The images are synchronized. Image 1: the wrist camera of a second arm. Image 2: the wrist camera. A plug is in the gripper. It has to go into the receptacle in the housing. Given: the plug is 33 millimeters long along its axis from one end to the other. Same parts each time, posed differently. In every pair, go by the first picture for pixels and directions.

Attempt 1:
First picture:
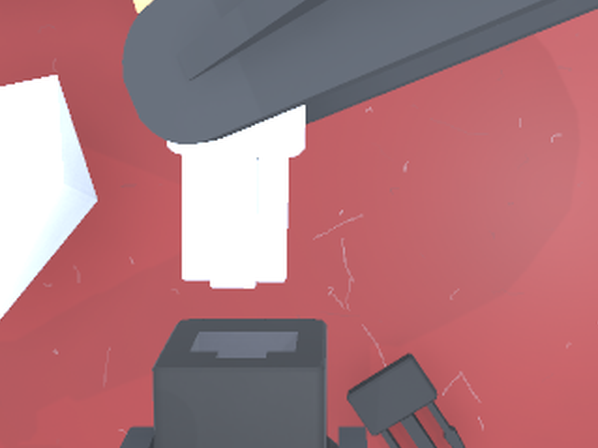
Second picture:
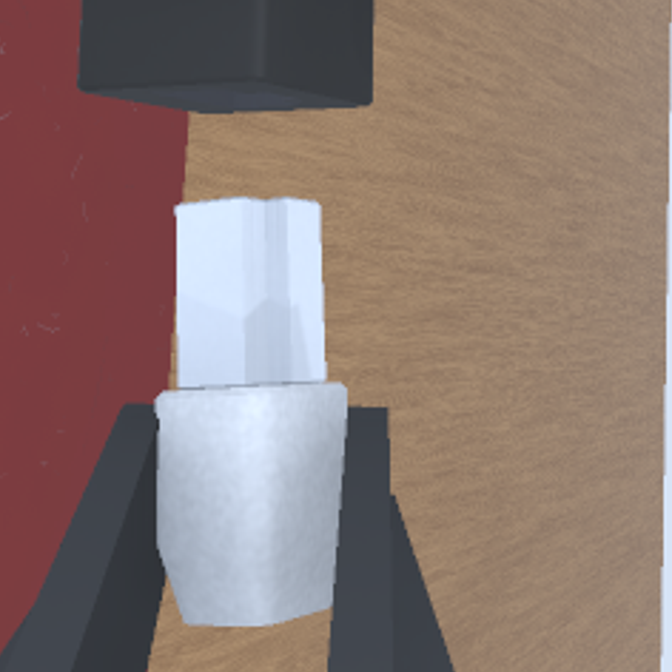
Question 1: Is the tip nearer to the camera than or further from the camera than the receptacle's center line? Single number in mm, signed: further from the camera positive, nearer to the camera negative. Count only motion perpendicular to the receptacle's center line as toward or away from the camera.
-2
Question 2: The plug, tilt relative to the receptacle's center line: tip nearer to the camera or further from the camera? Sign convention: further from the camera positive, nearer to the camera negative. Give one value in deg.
5
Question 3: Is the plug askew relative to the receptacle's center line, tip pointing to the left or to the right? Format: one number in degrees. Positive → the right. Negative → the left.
-2

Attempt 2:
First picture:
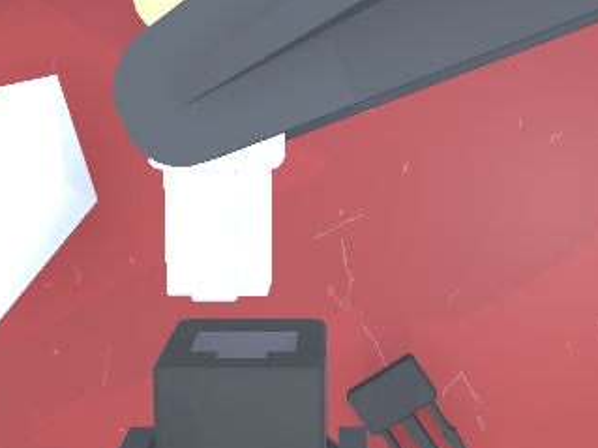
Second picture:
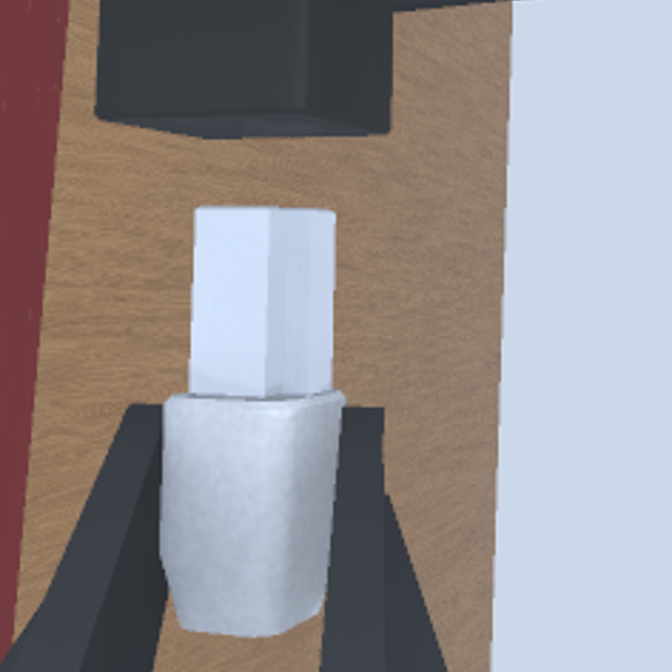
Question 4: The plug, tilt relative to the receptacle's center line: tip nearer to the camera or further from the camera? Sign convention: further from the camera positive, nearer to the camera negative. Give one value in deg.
0
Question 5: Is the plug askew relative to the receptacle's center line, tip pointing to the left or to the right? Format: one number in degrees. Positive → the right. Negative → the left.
0

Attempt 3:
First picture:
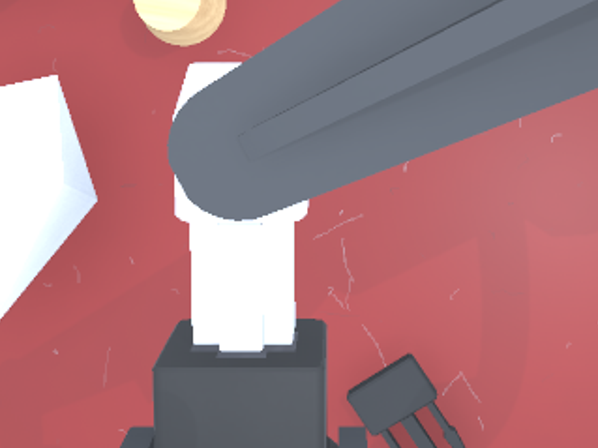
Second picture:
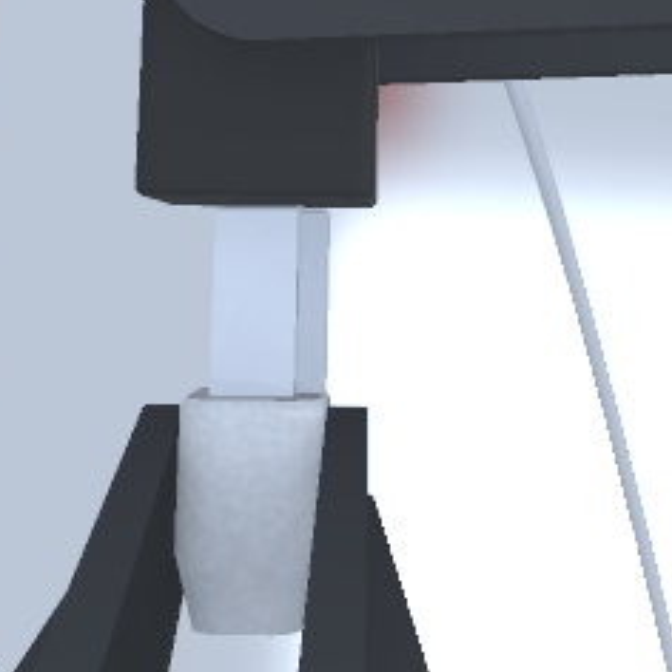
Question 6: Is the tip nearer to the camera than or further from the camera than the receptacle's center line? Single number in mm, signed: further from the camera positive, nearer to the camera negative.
0
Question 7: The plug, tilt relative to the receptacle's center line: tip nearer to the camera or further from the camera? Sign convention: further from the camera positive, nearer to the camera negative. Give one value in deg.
0
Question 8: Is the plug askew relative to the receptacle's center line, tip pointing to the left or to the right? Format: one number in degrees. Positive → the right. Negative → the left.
0

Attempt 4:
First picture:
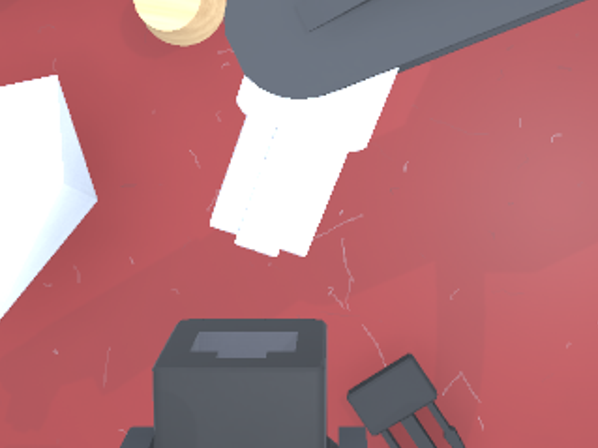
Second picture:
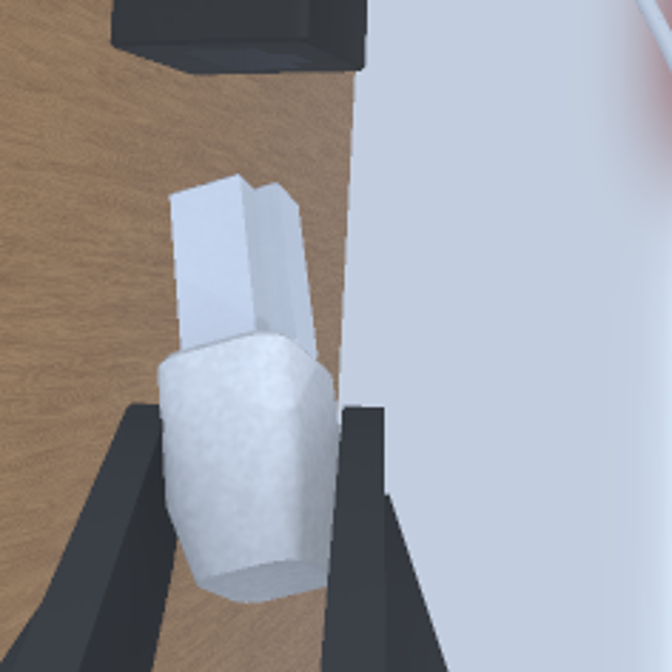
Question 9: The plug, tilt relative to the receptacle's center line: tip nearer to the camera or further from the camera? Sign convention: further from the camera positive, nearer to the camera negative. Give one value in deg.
18
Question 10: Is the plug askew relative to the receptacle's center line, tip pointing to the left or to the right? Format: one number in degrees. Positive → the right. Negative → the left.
-19
